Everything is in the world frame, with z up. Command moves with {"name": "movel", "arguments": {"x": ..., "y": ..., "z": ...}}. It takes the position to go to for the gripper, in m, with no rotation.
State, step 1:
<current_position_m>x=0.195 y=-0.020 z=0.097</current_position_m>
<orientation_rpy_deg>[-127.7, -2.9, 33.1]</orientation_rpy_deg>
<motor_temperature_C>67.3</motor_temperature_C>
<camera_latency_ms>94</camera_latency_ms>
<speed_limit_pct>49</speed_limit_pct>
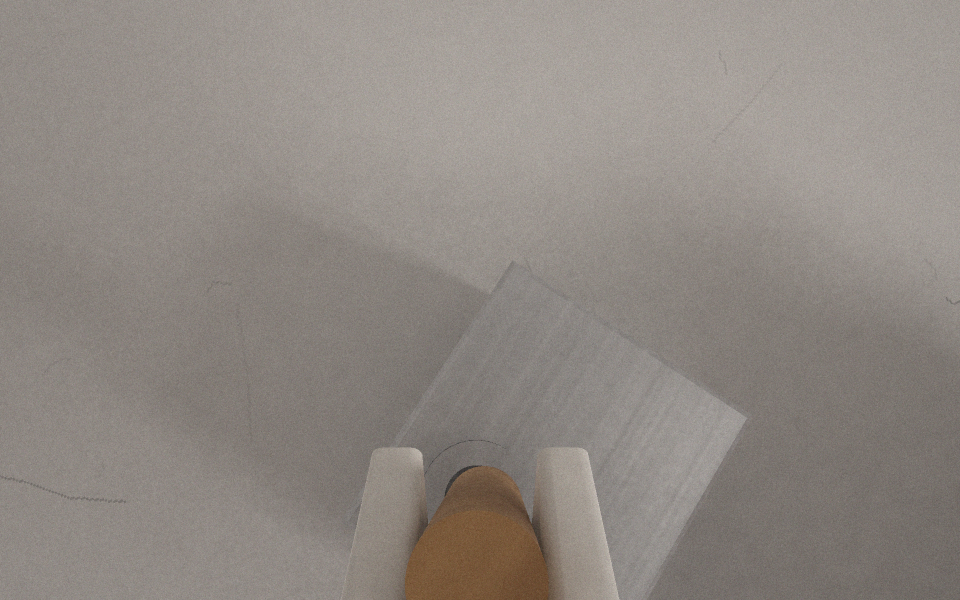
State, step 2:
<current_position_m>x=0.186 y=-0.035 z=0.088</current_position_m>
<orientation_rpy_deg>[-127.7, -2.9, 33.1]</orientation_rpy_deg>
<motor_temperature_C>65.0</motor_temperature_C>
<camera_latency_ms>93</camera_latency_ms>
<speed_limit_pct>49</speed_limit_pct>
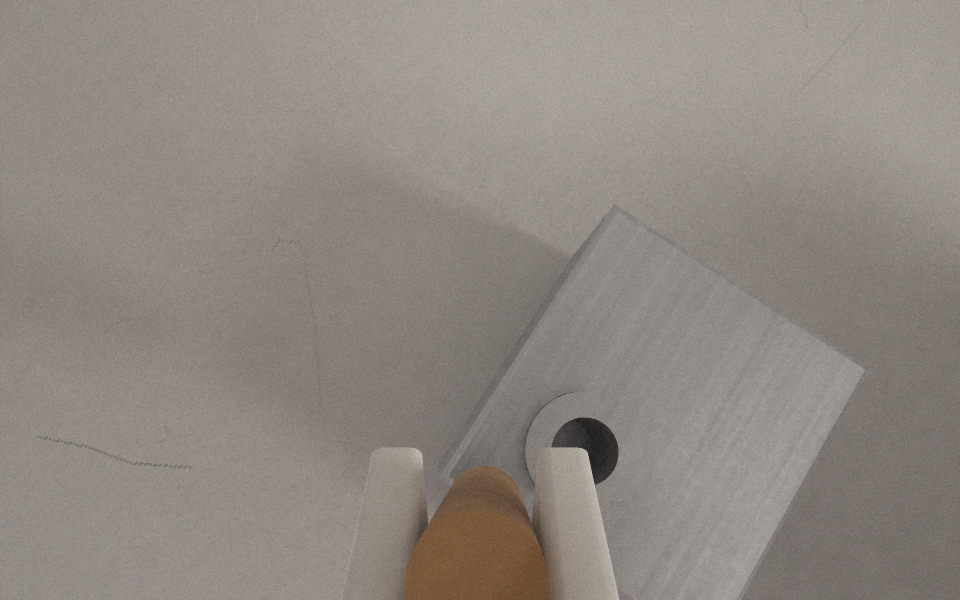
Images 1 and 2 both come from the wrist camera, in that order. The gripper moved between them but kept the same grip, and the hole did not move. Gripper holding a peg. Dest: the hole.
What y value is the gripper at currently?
-0.035
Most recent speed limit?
49%
